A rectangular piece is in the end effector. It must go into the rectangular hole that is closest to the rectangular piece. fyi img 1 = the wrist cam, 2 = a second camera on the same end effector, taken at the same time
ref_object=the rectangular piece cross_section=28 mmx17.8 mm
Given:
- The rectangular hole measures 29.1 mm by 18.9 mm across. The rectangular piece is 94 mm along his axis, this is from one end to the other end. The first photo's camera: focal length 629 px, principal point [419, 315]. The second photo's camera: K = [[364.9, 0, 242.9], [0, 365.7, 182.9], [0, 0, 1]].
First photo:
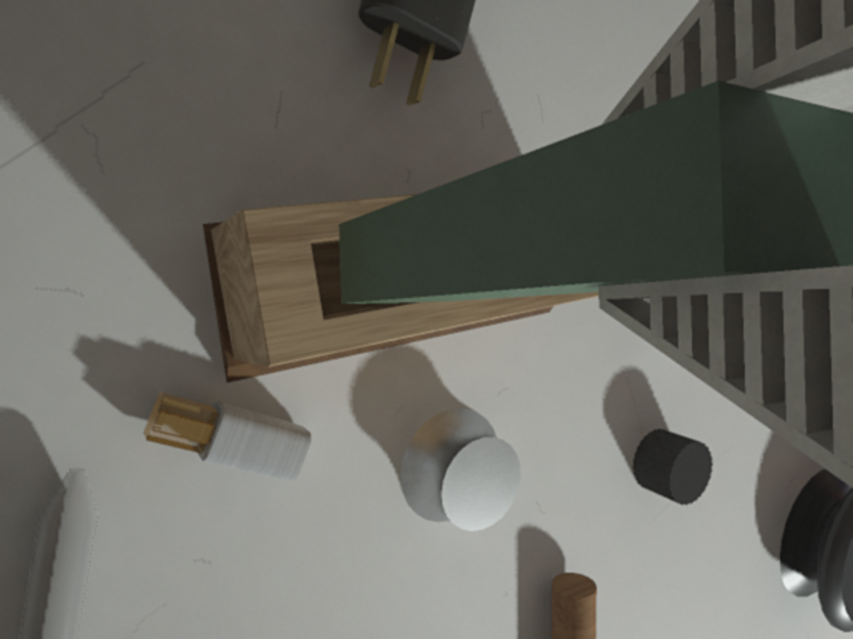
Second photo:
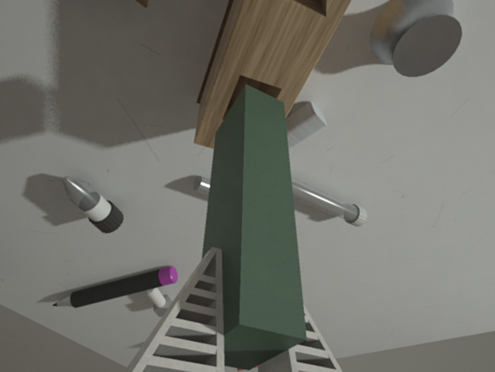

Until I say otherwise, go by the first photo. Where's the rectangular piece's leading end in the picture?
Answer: [396, 264]
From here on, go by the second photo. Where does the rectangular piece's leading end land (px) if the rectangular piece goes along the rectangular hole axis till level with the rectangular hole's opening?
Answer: [248, 104]
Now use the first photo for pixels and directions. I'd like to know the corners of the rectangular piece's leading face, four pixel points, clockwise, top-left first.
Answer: [338, 224], [445, 228], [448, 301], [341, 303]
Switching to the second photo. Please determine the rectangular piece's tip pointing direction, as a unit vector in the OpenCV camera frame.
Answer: [0.02, -0.74, 0.68]
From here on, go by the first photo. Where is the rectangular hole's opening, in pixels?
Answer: [372, 272]
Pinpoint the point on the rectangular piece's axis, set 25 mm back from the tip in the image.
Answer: [452, 253]
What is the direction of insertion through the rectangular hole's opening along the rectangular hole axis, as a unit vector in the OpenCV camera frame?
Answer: [-0.48, 0.01, 0.88]
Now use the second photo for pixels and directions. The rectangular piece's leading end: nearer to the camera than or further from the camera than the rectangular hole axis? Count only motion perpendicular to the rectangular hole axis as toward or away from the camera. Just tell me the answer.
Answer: nearer
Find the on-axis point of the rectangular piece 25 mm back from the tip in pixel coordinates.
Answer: [247, 159]
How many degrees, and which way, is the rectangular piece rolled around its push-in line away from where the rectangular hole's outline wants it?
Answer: 8.1° clockwise.
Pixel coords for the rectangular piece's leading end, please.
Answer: [248, 118]
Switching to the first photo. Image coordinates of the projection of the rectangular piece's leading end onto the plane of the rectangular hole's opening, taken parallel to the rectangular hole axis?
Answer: [378, 267]
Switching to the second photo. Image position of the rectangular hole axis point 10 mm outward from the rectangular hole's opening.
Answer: [248, 122]
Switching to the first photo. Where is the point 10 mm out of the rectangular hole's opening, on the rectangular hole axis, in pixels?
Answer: [390, 269]
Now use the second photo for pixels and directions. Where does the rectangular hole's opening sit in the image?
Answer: [248, 108]
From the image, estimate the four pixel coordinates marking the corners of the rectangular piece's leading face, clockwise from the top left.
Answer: [245, 84], [284, 102], [250, 147], [215, 132]
